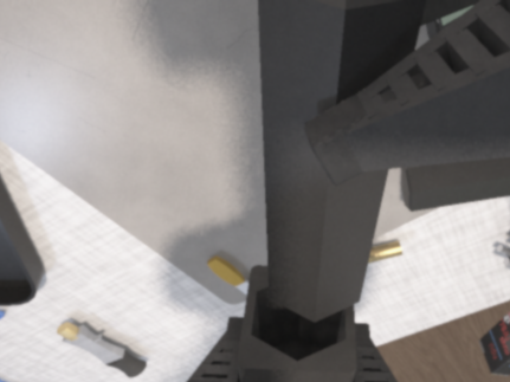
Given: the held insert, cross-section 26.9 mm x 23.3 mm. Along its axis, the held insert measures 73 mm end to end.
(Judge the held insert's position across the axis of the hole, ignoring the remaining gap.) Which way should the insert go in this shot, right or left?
It should go left.

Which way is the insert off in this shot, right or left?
It's off to the right.

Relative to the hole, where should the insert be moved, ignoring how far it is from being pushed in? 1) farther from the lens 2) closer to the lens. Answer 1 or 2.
2

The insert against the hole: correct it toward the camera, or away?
toward the camera
